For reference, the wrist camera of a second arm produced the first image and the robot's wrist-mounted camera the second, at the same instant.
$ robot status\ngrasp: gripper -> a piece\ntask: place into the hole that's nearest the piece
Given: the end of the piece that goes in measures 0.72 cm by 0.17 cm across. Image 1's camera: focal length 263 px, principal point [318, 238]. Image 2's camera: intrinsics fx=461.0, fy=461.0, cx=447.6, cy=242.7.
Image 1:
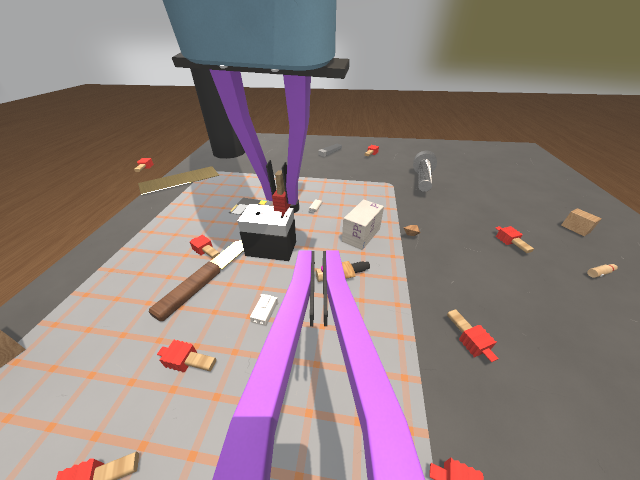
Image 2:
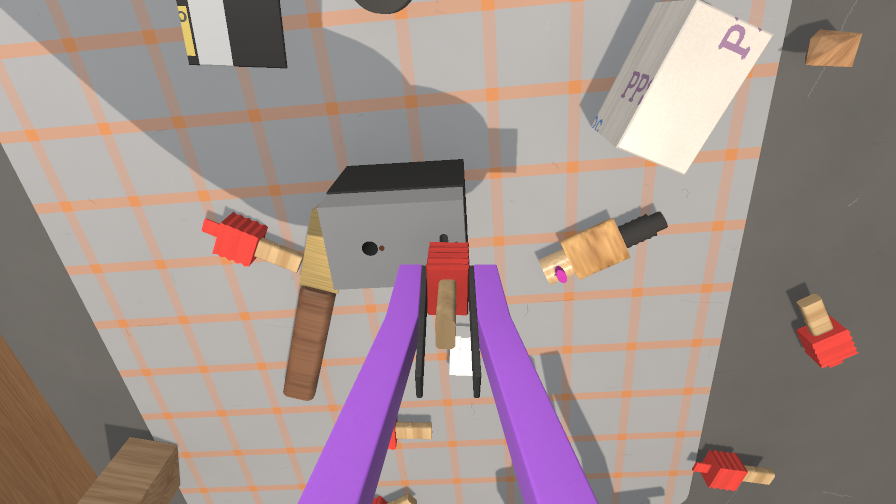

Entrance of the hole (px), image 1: [282, 215]
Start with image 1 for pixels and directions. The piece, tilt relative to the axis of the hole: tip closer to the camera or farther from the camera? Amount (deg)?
0°
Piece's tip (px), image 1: [283, 214]
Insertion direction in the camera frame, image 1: [0.00, 0.77, 0.64]
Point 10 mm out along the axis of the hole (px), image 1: [281, 207]
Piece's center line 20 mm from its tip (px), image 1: [281, 197]
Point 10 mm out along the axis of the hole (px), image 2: [443, 257]
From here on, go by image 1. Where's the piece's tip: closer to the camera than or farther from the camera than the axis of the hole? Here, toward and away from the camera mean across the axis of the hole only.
Closer
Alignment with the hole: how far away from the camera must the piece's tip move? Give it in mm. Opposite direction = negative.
2
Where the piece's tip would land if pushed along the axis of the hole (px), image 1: [283, 217]
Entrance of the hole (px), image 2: [444, 244]
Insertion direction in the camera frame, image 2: [0.03, -0.44, 0.90]
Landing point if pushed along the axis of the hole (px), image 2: [449, 249]
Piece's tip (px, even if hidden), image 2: [449, 253]
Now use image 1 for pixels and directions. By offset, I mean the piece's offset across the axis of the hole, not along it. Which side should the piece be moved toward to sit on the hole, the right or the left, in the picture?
left
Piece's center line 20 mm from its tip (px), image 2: [448, 282]
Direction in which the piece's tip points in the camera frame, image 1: [0.00, 0.77, 0.64]
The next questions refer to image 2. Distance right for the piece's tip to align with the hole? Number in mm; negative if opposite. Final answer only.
-2
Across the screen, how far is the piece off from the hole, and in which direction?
2 mm to the right
